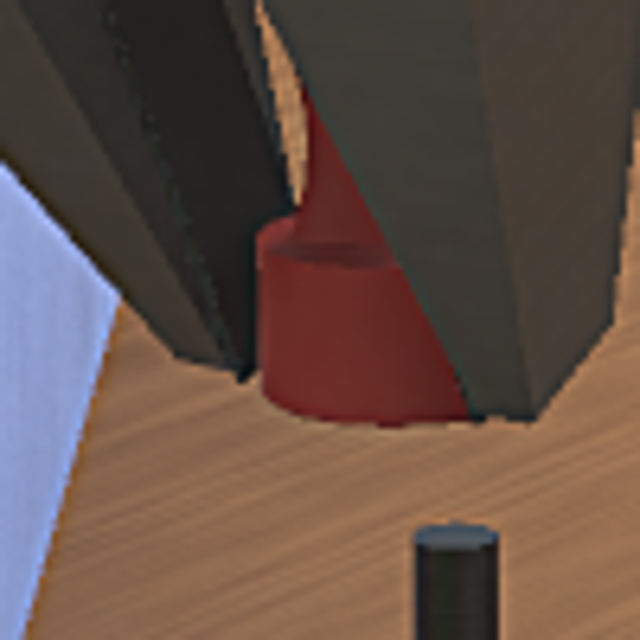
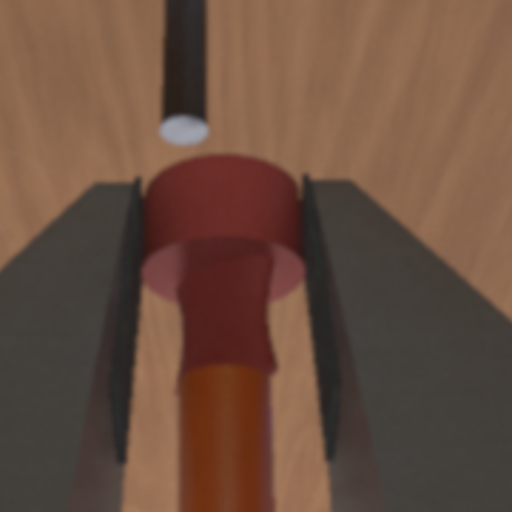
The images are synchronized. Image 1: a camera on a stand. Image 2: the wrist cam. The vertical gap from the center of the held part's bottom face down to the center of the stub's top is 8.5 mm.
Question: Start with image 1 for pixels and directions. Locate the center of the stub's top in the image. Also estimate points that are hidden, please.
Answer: (455, 535)
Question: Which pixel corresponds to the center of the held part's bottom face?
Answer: (398, 391)
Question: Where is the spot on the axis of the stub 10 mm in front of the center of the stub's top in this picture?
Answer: (453, 378)
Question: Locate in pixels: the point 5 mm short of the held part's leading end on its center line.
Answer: (397, 312)
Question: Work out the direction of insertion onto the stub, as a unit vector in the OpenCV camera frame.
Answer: [0.01, 0.94, 0.35]
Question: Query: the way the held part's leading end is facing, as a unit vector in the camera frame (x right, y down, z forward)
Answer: [0.01, 0.94, 0.35]
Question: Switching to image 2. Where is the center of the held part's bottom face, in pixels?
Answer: (222, 195)
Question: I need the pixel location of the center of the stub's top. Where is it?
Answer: (184, 131)
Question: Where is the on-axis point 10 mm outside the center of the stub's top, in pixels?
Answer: (183, 206)
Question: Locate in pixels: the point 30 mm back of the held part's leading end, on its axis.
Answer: (225, 463)
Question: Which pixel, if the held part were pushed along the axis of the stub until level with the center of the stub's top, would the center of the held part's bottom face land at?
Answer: (221, 131)
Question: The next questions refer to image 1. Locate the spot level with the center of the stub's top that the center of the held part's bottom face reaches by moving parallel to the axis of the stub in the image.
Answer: (400, 524)
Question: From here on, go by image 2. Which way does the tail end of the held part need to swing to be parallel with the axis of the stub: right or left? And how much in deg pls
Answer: 0°
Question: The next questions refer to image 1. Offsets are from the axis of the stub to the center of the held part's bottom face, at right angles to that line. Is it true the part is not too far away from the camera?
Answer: No
